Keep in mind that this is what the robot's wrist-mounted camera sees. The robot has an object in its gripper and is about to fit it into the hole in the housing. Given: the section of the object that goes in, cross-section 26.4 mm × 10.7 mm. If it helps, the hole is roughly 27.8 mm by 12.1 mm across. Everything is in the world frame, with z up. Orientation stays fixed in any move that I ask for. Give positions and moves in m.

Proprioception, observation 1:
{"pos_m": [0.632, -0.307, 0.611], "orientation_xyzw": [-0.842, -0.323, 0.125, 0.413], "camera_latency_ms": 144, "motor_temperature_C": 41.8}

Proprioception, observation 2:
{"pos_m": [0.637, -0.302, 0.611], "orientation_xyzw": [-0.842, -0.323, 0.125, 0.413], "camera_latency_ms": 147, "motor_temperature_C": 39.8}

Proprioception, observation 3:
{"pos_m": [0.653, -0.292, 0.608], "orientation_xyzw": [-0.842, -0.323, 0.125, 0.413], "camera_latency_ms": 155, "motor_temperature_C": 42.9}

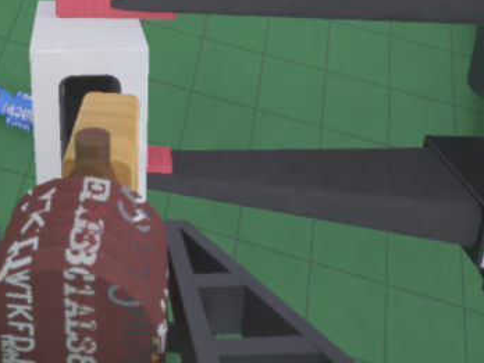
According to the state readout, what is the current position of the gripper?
[0.653, -0.292, 0.608]
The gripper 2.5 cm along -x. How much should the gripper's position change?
[-0.025, 0.000, 0.000]
